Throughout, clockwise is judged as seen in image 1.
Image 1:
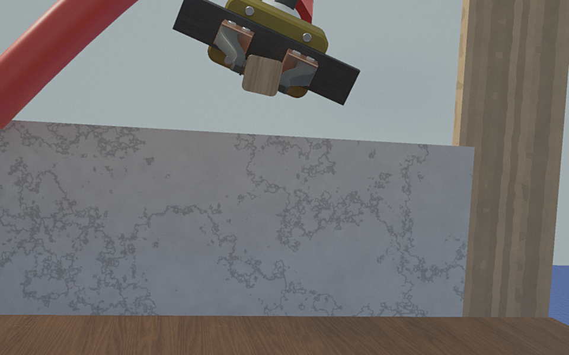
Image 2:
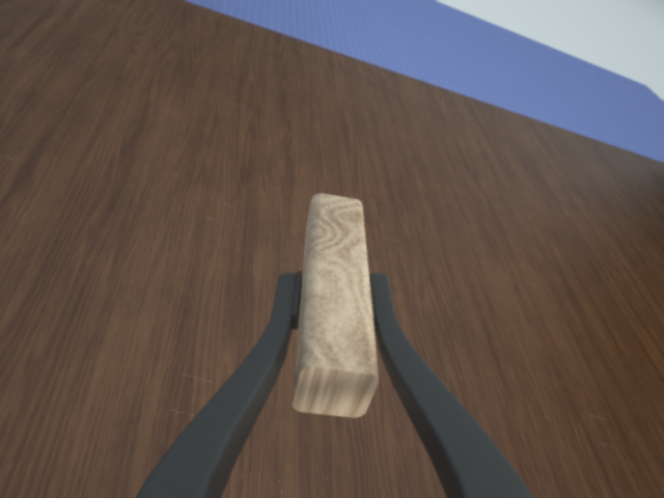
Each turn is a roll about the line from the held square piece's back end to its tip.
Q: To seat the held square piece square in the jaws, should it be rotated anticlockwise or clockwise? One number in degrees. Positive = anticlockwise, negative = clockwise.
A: -11

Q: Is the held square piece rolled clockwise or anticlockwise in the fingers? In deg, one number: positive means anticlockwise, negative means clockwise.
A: 11
